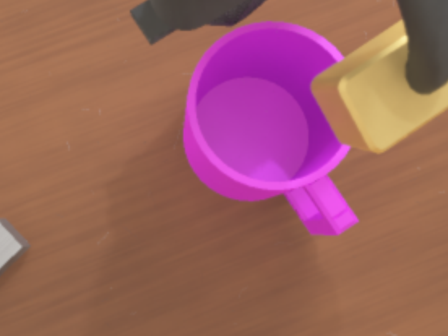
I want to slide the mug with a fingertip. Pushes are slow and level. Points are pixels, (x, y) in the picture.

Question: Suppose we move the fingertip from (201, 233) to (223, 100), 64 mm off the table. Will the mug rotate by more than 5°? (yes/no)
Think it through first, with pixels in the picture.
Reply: In the picture, it goes mostly up.
The center of mass is at (263, 133). Projected to the push's height, it's at (273, 122).
The push's line passes left of the center of mass.
Pushing up, left of the center of mass, turns it clockwise.
Answer: yes
